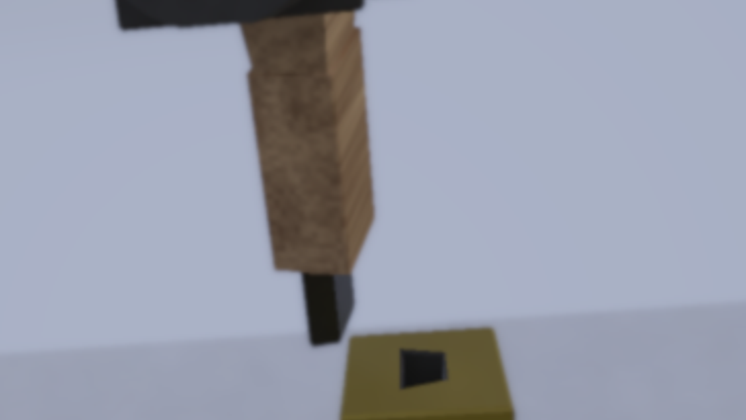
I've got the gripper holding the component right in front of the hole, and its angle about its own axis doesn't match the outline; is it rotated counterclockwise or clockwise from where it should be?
It's rotated 12.1° clockwise from where it should be.
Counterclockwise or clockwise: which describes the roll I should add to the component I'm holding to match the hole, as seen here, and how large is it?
Counterclockwise, 12.1°.
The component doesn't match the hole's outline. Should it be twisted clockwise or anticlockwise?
anticlockwise
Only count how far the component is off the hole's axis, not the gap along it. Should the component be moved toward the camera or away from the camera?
toward the camera
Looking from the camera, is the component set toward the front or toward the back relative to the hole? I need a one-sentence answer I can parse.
It is set toward the back.
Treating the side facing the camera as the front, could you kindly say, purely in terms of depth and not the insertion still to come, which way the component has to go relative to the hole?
Toward the front
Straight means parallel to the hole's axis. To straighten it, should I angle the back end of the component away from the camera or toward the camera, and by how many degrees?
Away from the camera, 15.9 degrees
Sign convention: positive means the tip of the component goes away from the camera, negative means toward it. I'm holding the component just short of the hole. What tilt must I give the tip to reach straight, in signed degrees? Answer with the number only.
-15.9
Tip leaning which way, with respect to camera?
Away from the camera.
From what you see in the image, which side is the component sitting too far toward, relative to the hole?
The left
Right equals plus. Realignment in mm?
7.6 mm
